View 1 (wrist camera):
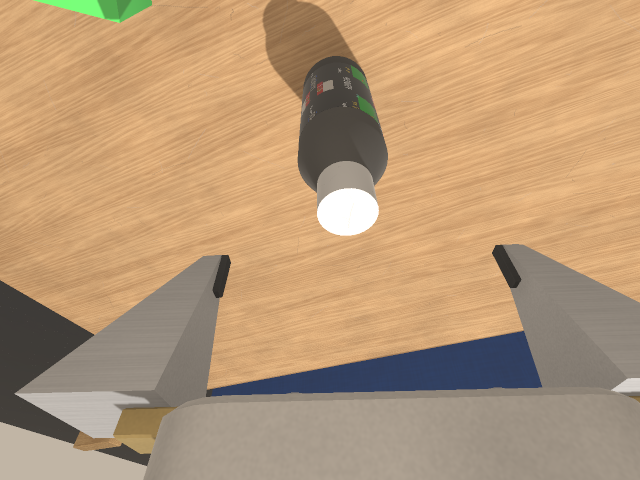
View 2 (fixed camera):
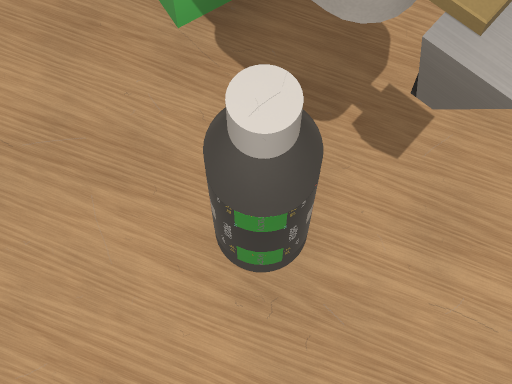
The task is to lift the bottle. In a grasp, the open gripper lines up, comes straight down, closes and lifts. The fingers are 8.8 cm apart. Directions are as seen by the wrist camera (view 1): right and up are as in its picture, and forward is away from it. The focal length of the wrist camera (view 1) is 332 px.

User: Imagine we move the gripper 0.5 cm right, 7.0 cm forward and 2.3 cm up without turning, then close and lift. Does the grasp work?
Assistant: No.
